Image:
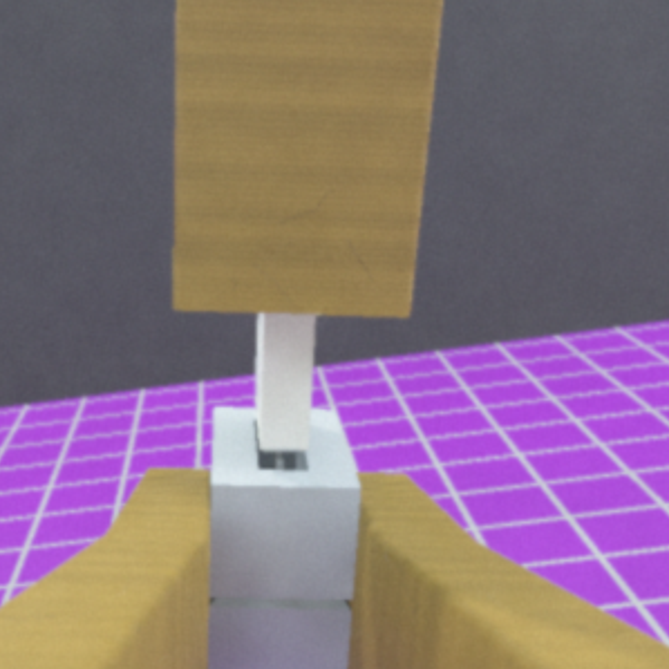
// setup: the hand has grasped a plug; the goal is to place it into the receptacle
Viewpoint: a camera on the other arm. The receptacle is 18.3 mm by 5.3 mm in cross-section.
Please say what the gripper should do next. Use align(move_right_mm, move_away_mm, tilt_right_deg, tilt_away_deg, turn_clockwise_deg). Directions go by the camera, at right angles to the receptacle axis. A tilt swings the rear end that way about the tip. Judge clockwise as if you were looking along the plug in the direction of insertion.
align(0.0, 0.1, 0, 0, 0)
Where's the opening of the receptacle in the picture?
(279, 443)
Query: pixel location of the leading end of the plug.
(280, 426)
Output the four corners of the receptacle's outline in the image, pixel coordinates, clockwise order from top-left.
(253, 419), (298, 420), (309, 471), (258, 469)
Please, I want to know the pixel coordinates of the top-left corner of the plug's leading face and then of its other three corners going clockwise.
(255, 403), (297, 404), (308, 452), (259, 451)
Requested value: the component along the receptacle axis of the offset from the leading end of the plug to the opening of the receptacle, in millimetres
2 mm
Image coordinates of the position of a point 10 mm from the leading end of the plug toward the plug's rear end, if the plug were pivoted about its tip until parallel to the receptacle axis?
(284, 336)
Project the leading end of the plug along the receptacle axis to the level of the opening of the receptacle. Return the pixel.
(279, 443)
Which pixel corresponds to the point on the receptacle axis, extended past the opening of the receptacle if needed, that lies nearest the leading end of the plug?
(280, 425)
